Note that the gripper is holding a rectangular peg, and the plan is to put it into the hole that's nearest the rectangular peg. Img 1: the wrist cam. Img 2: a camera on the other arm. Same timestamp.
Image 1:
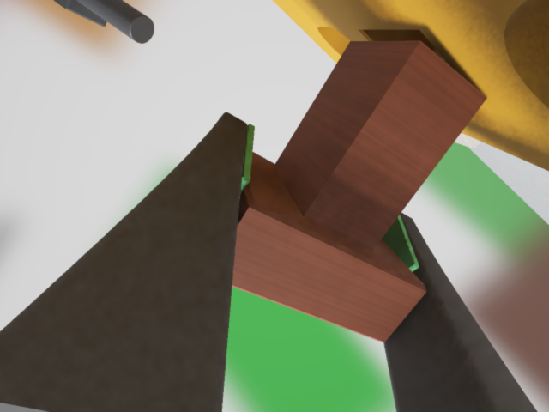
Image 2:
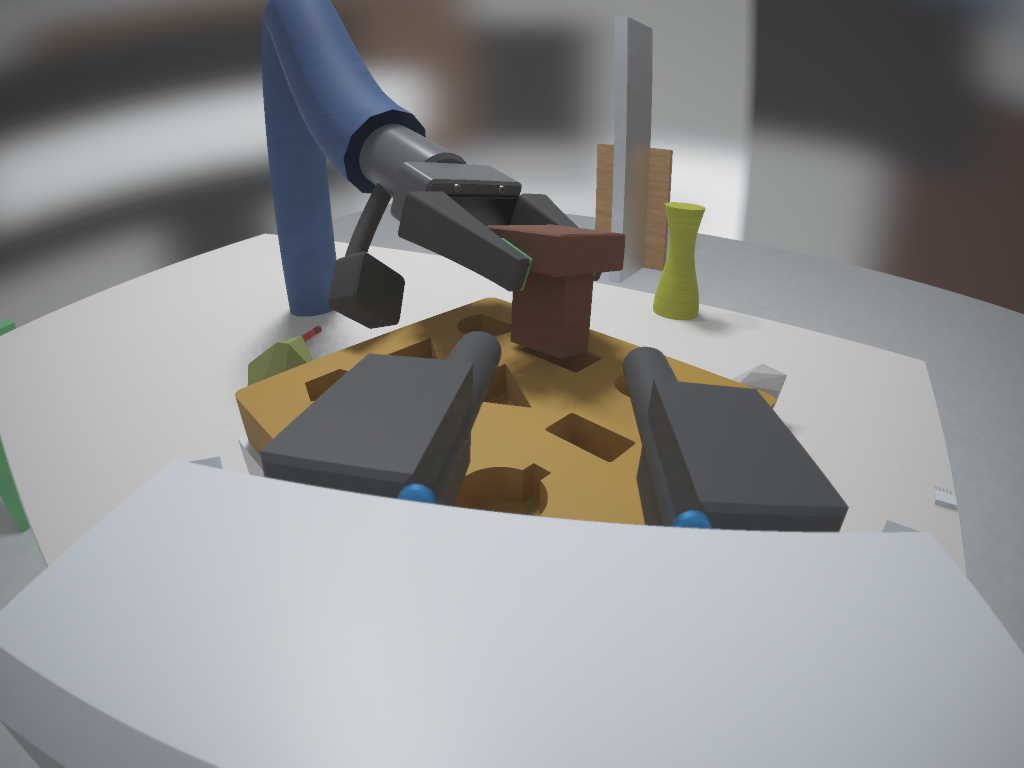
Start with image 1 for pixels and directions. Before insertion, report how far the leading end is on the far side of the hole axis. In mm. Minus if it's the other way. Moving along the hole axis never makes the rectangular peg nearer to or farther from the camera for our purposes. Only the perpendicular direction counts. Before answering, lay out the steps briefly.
Image 1: leading end at x=409, y=65, hole at x=411, y=61
Image 2: leading end at x=548, y=346, hole at x=561, y=353
Let g be the gap along the axis, d the offset away from image 1's camera, and s the offset to the right in image 1
s ≈ 0.3 mm
In image 1 it looks 1.0 mm out along the axis: 0.97 g + 0.24 d = 1.0
In image 2 it looks -7.1 mm across the axis (right is positive): 0.96 d + 0.27 s = -7.1
Solving: g = 2.9 mm, d = -7.5 mm
Final answer: -7.5
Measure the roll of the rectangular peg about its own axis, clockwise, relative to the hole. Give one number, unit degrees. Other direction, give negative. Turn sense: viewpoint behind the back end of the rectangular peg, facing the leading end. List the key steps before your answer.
Across its leading end, its midline runs from x=378, y=41 to x=437, y=88
Matched to the hole, that would run from x=377, y=41 to x=438, y=88
So it's rolled about 2° clockwise
Final answer: 2
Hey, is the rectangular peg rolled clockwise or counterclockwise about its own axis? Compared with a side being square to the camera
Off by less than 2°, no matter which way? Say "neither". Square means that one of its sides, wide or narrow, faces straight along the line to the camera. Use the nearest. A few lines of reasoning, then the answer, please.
Across its leading end, its midline runs from x=378, y=41 to x=437, y=88
Square to the camera, that would run from x=373, y=44 to x=446, y=87
So it's rolled about 28° clockwise
Final answer: Clockwise
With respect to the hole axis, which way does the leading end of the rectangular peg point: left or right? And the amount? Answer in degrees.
Left, 9°
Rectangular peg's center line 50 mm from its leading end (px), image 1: x=303, y=223
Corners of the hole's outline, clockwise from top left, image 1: x=360, y=31, x=419, y=32, x=477, y=100, x=405, y=80
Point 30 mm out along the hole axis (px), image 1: x=336, y=145
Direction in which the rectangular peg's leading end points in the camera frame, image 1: [0.52, -0.82, -0.25]
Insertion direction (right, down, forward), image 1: [0.64, -0.72, -0.26]
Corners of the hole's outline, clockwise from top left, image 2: x=521, y=349, x=548, y=337, x=602, y=357, x=575, y=371
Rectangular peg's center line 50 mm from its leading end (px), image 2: x=554, y=253
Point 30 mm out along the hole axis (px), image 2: x=562, y=300
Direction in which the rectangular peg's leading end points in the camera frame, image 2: [-0.04, 0.94, 0.35]
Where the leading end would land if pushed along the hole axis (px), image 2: x=548, y=351
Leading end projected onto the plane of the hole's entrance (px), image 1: x=417, y=56
